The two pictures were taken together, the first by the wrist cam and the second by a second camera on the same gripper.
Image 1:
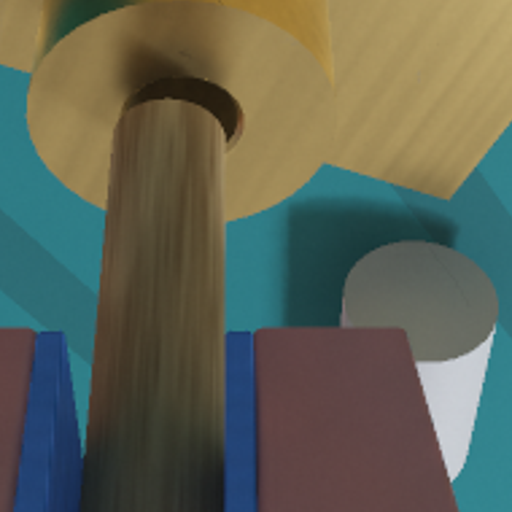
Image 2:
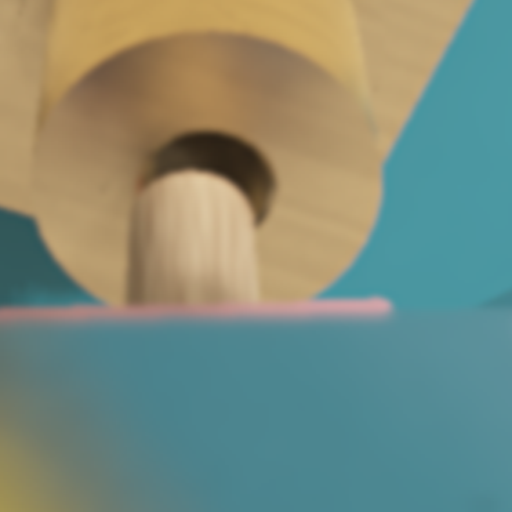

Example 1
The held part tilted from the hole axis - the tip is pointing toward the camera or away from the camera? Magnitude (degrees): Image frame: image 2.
0.0°
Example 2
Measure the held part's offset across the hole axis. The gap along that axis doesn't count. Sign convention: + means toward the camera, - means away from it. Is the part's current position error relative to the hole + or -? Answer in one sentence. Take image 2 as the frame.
The error is -.
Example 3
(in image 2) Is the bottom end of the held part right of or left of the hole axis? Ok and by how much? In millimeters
Left, 1 mm
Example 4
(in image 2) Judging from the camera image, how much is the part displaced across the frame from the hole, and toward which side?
1 mm toward the left
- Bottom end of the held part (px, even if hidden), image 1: (169, 128)
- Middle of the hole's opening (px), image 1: (182, 122)
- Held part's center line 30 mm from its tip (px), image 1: (152, 503)
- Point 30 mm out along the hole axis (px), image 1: (169, 484)
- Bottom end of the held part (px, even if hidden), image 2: (190, 216)
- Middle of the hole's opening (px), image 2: (206, 189)
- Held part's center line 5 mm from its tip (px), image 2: (191, 261)
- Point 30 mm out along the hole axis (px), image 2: (217, 507)
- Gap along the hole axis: 2 mm
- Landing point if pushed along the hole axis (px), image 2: (189, 200)
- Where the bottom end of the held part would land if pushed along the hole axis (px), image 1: (170, 111)
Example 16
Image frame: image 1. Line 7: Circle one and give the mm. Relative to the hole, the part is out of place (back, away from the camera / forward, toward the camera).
Forward, toward the camera, 1 mm
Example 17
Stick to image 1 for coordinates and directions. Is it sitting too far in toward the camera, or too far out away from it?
Too far in toward the camera
